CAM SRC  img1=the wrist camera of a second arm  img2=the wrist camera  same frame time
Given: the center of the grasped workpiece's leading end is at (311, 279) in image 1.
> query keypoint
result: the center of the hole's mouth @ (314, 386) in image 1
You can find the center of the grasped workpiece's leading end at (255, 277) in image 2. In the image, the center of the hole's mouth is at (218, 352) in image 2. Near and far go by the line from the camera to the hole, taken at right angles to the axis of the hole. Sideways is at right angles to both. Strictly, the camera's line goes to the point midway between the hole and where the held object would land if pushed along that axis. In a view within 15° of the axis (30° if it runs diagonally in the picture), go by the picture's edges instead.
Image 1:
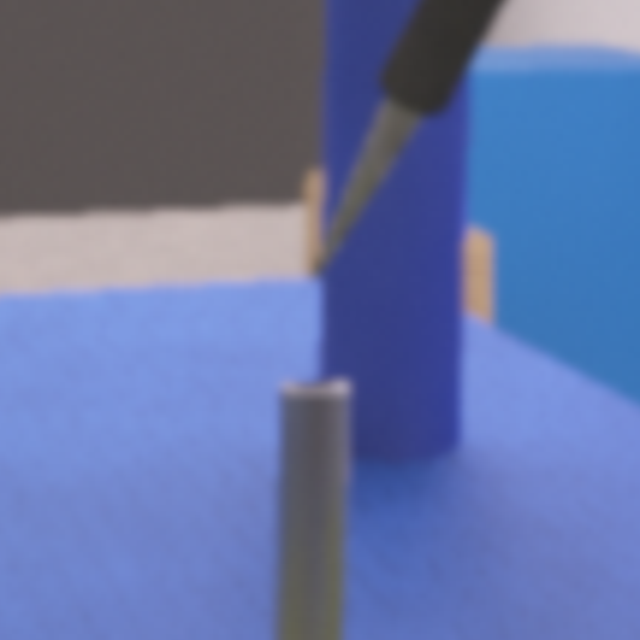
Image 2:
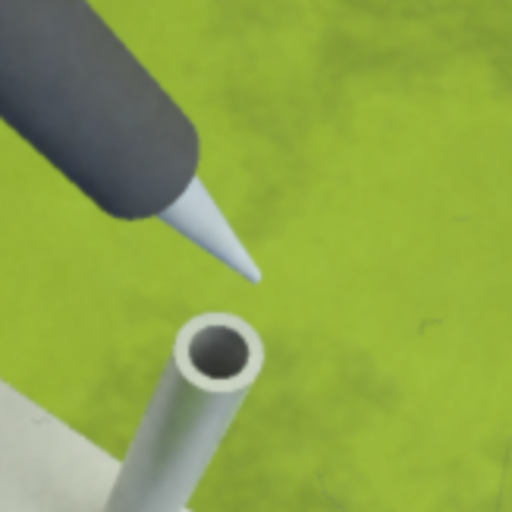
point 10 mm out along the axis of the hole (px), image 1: (316, 315)
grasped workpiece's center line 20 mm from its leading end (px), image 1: (373, 164)
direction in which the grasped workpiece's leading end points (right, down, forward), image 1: [-0.44, 0.84, 0.31]
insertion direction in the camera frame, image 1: [-0.02, 1.00, -0.04]
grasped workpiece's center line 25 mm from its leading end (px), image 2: (170, 191)
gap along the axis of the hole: 15 mm
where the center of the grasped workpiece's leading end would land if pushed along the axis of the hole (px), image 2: (221, 346)
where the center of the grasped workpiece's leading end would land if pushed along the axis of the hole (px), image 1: (309, 387)
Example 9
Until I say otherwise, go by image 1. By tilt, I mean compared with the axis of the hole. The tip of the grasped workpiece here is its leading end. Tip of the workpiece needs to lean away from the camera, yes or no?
No
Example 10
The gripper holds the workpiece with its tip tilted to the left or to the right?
The tip is tilted to the left.
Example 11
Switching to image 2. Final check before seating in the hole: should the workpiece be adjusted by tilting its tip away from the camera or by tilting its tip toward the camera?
It should be adjusted by tilting its tip 23° toward the camera.
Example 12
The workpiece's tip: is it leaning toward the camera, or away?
away
